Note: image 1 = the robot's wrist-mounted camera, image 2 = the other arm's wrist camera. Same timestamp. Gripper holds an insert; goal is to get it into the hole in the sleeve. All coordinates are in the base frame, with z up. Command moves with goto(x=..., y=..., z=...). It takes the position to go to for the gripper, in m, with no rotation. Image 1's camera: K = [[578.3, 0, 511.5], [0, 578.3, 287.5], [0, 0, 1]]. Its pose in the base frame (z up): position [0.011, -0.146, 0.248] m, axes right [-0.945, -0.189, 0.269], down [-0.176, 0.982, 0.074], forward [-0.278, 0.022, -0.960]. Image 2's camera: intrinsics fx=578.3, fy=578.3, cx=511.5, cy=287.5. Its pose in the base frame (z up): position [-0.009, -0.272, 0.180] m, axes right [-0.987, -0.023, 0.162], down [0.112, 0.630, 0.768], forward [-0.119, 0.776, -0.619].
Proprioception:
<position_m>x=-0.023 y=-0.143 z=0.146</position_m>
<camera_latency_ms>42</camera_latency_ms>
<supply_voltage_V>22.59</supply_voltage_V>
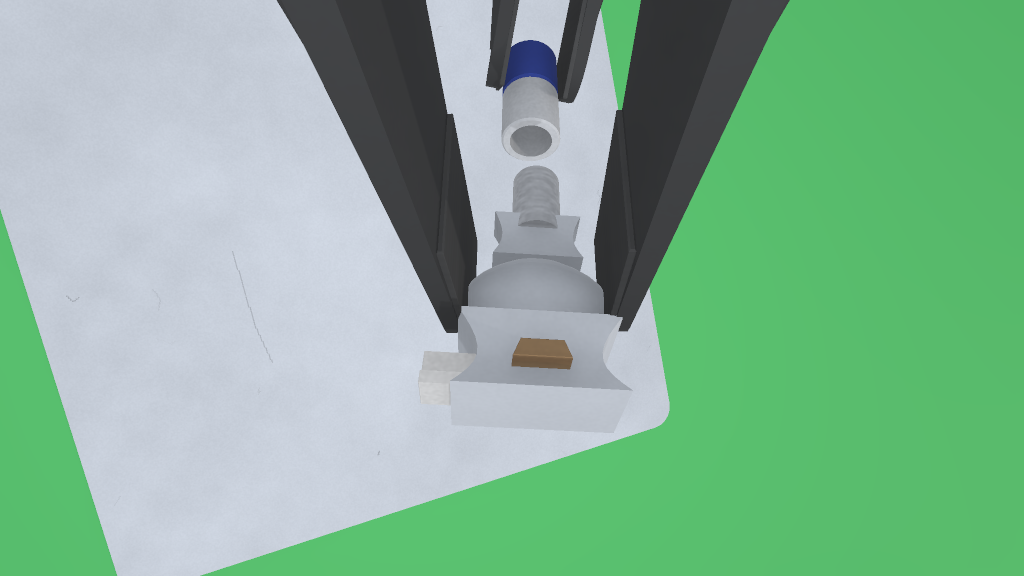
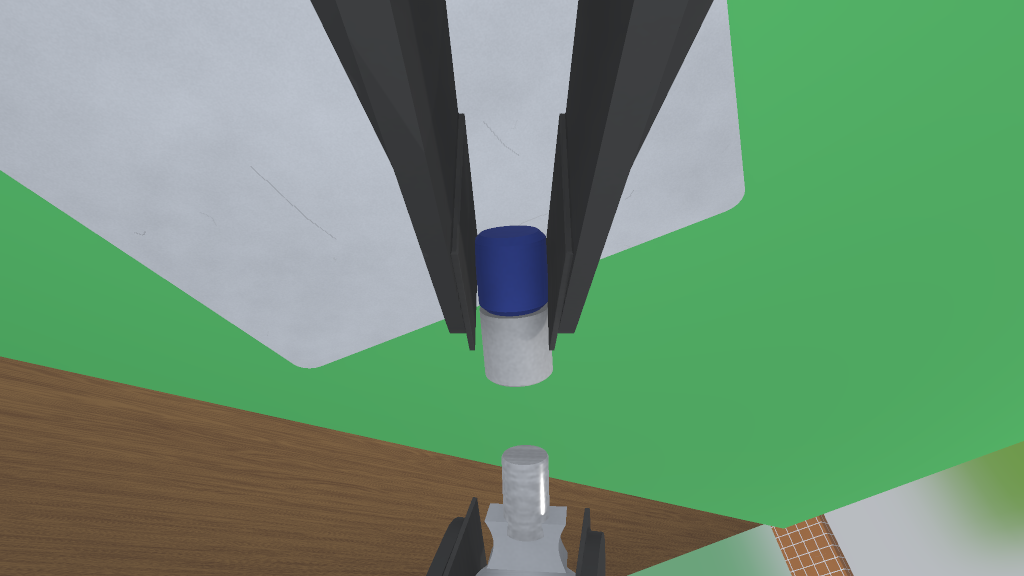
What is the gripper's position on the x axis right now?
-0.023

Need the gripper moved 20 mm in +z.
goto(x=-0.023, y=-0.143, z=0.166)
